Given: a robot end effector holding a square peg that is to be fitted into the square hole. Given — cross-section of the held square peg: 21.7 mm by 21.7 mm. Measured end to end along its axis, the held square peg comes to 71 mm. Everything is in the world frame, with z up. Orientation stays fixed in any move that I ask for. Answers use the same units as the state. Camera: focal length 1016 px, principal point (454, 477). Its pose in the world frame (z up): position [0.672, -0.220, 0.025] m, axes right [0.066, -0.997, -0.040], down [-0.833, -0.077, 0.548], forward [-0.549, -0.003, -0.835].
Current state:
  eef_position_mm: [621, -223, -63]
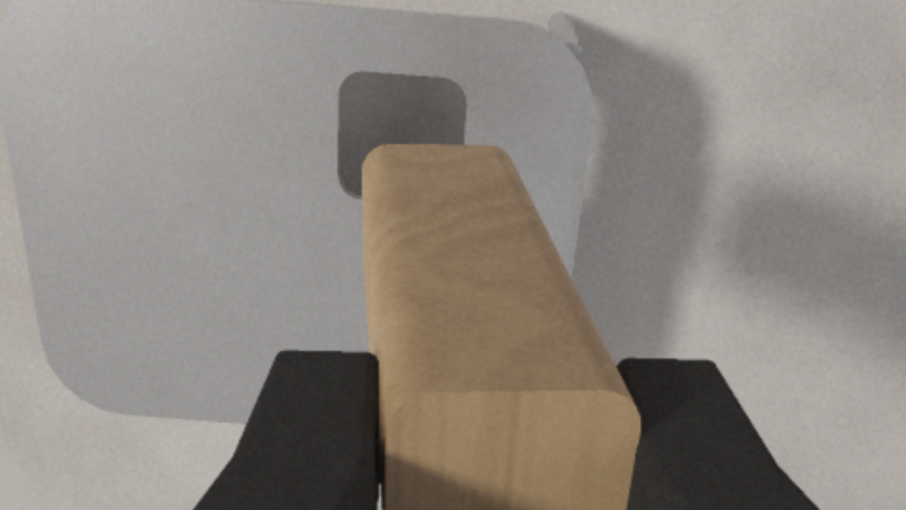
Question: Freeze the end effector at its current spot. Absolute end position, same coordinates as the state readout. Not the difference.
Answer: [621, -223, -63]

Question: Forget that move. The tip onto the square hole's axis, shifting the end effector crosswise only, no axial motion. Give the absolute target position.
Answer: [621, -214, -63]
